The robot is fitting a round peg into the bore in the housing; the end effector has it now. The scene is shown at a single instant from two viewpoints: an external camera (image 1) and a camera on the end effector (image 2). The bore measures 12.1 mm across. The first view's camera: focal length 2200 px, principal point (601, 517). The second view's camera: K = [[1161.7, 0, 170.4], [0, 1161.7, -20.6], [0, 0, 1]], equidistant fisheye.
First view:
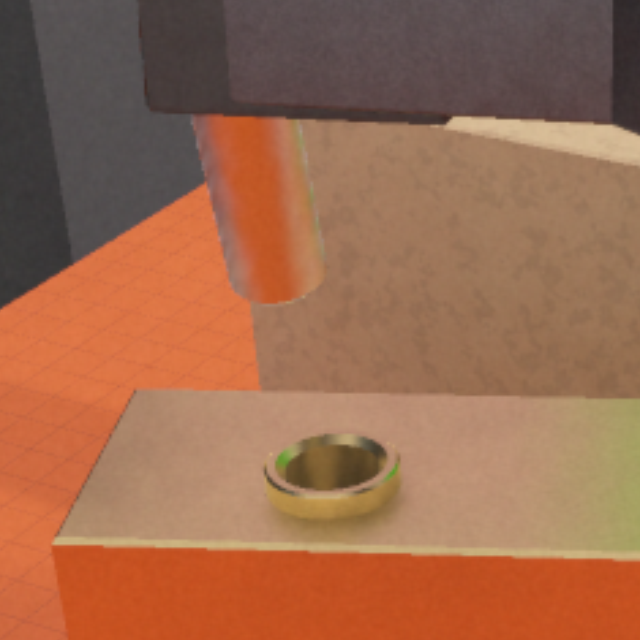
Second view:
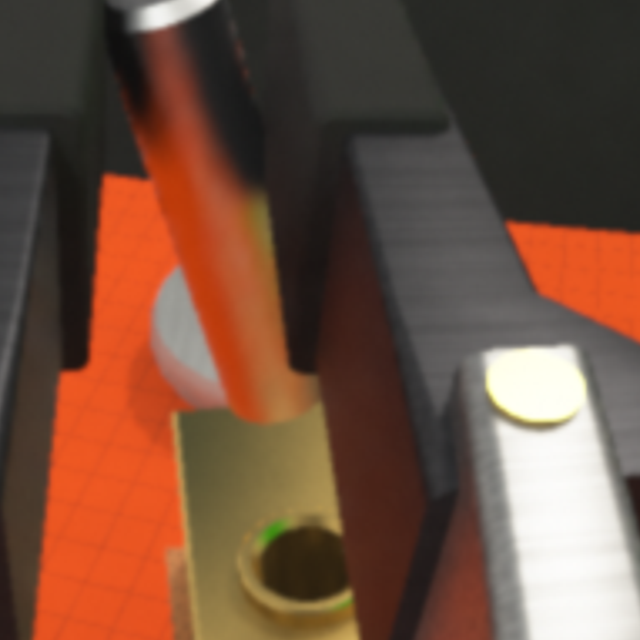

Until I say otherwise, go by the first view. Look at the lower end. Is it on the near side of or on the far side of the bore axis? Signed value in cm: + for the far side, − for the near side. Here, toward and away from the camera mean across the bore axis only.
-0.19

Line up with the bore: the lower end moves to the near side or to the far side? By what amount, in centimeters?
0.19 cm to the far side

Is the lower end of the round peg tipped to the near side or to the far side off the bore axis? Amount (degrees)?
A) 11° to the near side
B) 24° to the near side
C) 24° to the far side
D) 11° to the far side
D

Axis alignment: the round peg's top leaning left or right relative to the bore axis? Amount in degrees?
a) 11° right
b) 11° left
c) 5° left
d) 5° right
c

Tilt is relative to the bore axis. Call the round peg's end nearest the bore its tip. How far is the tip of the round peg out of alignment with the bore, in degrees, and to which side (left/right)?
5 degrees, right
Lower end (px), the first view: (280, 282)
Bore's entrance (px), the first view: (331, 461)
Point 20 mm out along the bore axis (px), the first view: (317, 319)
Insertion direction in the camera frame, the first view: [0.02, 0.85, 0.53]
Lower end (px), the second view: (280, 393)
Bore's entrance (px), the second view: (308, 557)
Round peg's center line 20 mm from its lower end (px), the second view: (237, 254)
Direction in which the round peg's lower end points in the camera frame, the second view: [0.27, 0.89, 0.37]
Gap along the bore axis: 2.63 cm
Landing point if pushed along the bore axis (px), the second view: (282, 539)
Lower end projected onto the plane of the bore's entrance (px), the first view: (301, 472)
